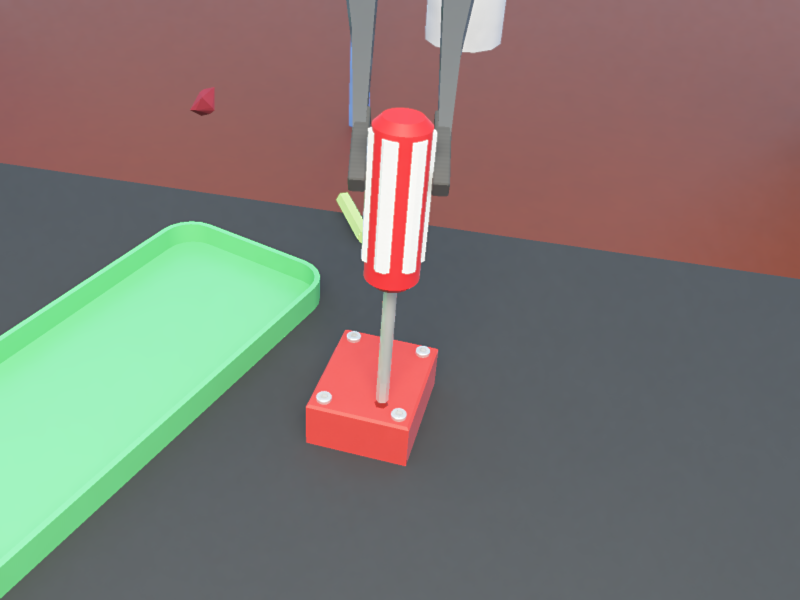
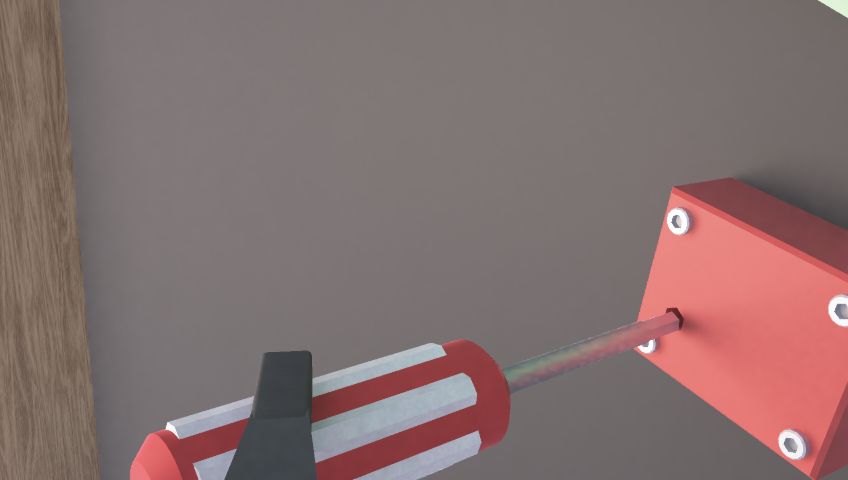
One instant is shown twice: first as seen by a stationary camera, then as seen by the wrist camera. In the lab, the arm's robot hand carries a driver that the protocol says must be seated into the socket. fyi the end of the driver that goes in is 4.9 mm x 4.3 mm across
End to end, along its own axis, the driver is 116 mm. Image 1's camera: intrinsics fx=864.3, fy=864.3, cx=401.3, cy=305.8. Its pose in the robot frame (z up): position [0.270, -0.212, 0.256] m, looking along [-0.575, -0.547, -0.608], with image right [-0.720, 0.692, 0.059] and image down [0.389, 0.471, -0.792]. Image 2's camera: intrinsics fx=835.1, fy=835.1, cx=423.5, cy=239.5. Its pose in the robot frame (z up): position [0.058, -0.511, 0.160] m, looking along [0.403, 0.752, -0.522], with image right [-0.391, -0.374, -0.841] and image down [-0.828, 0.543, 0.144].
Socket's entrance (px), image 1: (381, 403)
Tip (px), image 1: (382, 399)
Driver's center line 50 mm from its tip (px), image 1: (390, 291)
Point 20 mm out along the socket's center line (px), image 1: (383, 365)
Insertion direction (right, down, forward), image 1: [-0.06, 0.79, 0.61]
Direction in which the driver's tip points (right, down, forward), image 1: [-0.07, 0.83, 0.55]
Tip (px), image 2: (671, 321)
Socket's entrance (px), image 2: (673, 319)
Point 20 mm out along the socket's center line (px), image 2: (607, 337)
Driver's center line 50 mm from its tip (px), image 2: (501, 382)
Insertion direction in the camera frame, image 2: [0.84, -0.14, 0.52]
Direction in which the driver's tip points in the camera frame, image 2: [0.80, -0.17, 0.57]
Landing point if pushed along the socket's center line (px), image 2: (676, 320)
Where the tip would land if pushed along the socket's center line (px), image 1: (381, 402)

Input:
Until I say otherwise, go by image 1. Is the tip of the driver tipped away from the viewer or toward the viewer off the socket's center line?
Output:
Toward

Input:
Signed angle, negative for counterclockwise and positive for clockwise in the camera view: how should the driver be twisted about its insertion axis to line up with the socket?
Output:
13°

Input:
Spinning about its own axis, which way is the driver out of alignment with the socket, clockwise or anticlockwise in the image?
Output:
It's out anticlockwise.

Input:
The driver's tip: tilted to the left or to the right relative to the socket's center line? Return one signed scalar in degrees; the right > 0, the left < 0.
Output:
-1

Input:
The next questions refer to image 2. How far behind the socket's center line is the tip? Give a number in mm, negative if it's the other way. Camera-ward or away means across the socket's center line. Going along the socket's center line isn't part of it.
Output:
-0.5

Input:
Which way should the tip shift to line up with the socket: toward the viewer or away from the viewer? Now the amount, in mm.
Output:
Away, 0.5 mm
